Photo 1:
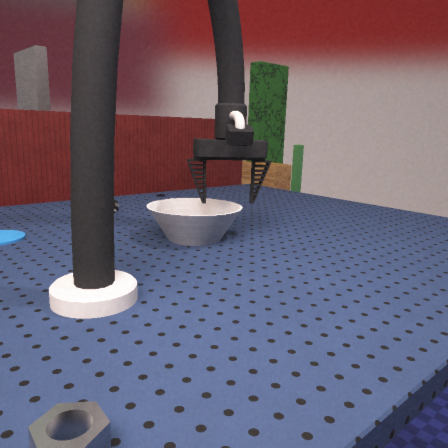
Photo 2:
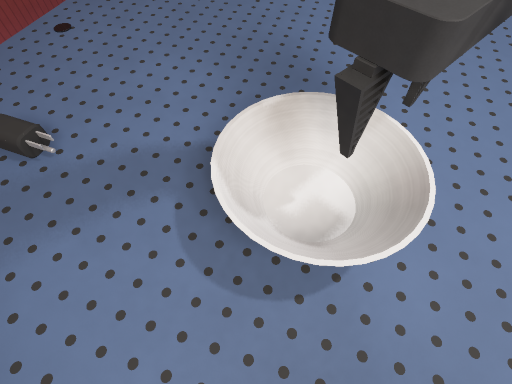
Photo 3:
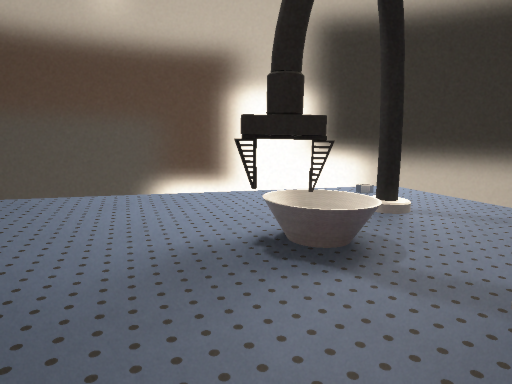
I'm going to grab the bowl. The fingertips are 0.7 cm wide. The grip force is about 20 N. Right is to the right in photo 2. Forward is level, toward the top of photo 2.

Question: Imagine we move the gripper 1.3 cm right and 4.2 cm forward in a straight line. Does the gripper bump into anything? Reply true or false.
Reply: false
